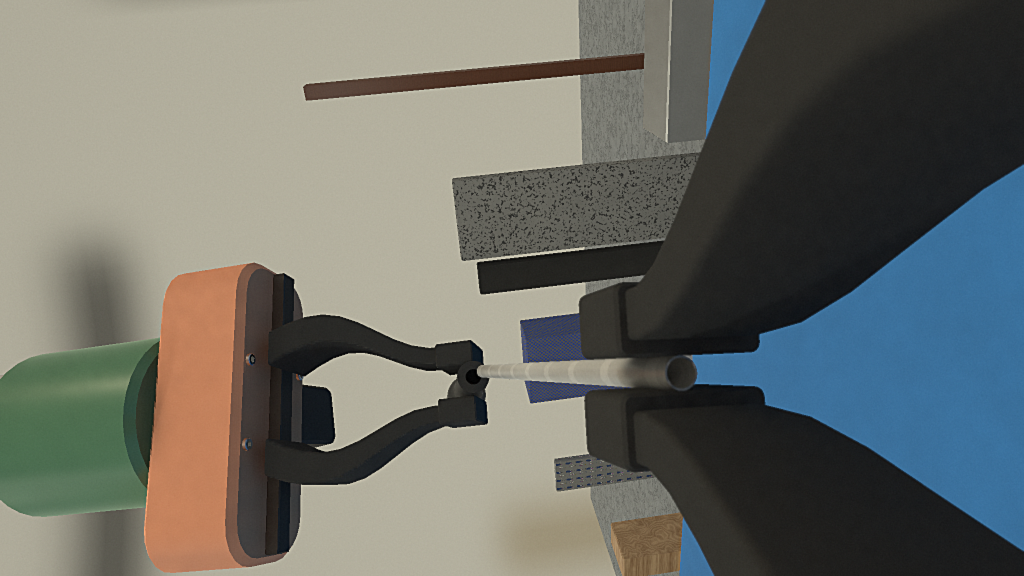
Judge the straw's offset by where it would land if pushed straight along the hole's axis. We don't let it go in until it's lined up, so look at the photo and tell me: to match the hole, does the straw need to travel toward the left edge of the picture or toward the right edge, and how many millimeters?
Toward the left edge, 2.7 mm
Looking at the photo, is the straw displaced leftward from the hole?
No
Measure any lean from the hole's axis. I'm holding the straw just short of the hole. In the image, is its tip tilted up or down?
Up
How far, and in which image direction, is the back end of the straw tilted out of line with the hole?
5° to the right
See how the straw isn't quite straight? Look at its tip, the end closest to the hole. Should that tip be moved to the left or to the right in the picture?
Right
